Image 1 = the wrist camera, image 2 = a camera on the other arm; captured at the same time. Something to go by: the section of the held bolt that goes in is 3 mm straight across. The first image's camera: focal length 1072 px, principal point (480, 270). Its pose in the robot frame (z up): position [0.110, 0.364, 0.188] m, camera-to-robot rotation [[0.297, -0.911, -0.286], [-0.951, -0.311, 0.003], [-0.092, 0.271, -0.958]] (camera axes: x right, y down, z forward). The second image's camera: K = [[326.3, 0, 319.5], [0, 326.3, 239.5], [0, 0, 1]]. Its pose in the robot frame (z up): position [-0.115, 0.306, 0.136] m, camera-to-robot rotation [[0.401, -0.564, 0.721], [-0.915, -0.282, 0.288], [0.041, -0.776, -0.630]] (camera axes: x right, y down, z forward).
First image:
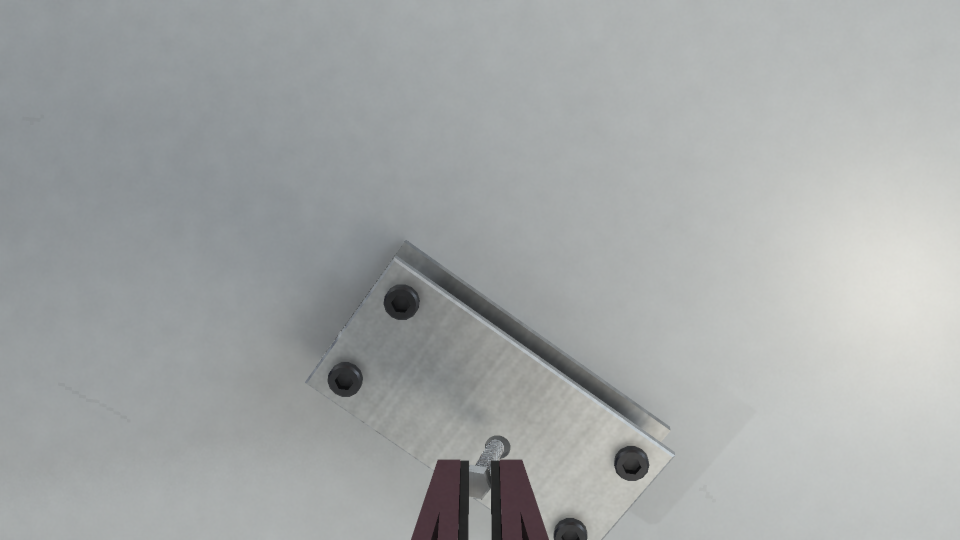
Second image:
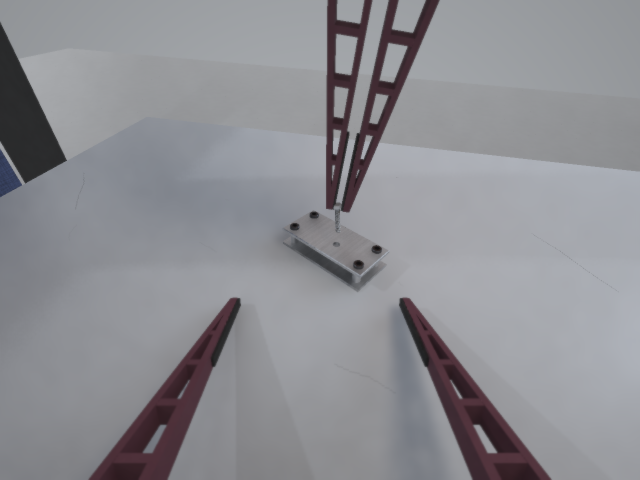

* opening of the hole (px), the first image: (497, 447)
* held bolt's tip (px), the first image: (495, 447)
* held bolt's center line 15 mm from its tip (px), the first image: (478, 478)
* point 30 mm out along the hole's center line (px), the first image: (482, 532)
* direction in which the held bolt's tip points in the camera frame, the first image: [0.20, -0.16, 0.97]
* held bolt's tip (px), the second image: (338, 231)
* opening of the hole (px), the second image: (336, 244)
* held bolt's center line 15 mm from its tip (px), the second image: (337, 208)
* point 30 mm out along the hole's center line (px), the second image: (340, 201)
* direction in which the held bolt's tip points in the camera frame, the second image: [0.06, 0.84, 0.54]
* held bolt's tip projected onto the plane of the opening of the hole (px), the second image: (337, 241)
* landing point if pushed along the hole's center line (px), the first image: (498, 430)
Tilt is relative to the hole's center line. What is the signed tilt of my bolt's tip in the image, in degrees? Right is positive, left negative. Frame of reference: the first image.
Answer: 7°
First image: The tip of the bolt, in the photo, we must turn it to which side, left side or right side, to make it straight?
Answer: left
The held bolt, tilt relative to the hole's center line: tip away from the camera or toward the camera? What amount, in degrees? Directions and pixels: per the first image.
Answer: away, 5 deg
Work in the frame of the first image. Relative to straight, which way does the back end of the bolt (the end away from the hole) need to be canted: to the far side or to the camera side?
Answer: Far side
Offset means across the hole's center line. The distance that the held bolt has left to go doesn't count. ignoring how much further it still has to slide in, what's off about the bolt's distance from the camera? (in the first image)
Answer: it's too close
